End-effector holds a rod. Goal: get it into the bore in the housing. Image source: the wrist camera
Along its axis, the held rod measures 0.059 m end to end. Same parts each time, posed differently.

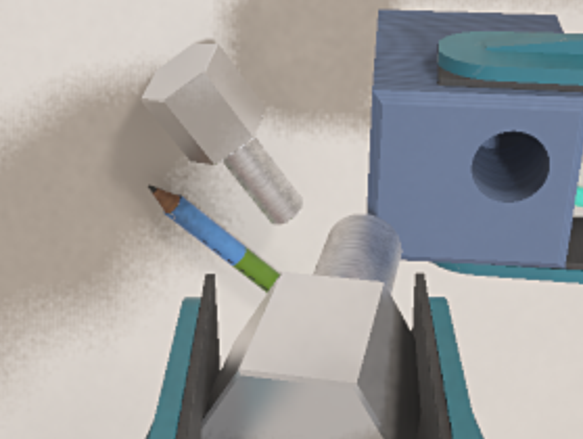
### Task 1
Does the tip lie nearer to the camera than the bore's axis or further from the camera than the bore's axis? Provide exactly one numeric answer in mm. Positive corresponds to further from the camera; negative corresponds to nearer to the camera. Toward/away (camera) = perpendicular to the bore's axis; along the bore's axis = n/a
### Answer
8.3
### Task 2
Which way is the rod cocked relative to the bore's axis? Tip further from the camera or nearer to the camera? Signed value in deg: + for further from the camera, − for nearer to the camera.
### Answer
1
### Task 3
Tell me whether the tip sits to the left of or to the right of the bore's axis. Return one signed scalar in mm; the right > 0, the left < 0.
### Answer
-25.2
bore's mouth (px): (510, 167)

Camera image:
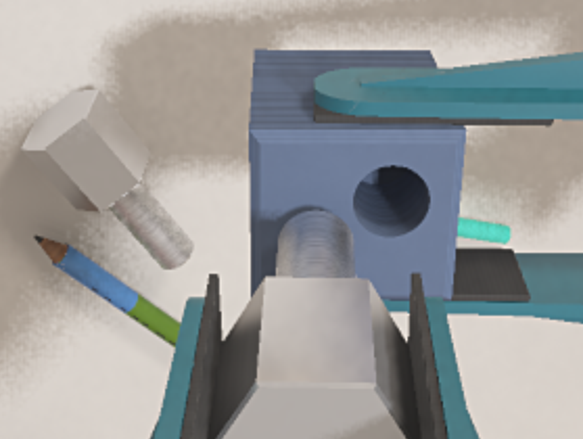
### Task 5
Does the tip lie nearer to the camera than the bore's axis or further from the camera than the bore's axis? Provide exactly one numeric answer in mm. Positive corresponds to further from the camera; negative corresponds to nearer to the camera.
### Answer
4.1
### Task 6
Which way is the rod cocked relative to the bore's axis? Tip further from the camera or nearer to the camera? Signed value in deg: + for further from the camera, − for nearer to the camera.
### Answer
-2
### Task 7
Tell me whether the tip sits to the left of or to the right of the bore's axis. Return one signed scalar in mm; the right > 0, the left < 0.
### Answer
-13.6
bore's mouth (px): (391, 201)

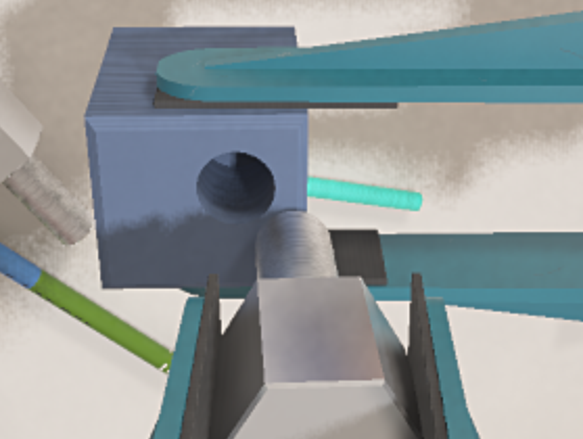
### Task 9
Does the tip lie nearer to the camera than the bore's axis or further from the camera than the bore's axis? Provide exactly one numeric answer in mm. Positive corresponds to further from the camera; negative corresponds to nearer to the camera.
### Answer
10.1
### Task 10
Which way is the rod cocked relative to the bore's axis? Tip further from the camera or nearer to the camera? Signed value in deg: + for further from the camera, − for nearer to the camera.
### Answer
0
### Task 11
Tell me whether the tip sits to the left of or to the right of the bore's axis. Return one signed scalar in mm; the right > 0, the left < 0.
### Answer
9.0
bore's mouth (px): (235, 188)

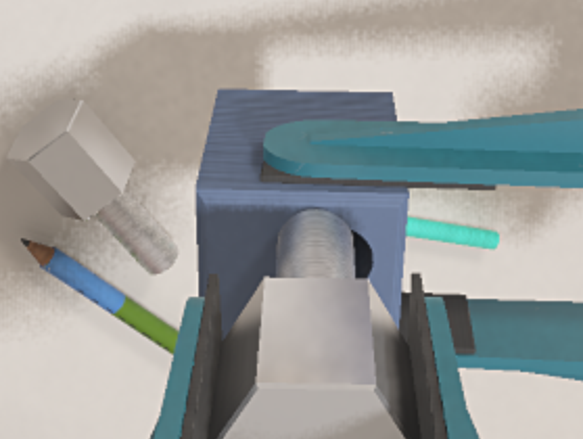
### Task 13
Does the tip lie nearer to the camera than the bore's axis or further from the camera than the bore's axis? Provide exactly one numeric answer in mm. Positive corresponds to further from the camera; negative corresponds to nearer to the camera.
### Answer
-4.1
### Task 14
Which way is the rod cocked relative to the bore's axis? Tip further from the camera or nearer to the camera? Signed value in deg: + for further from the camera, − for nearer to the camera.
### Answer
0
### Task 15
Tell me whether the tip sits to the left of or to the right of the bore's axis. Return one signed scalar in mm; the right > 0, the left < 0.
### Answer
-3.4
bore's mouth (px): (335, 260)
